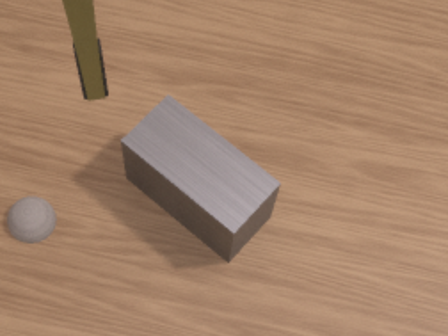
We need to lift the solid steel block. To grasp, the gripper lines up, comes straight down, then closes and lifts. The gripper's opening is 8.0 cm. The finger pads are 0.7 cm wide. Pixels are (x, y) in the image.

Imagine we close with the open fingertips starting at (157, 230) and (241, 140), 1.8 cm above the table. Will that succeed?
Yes.
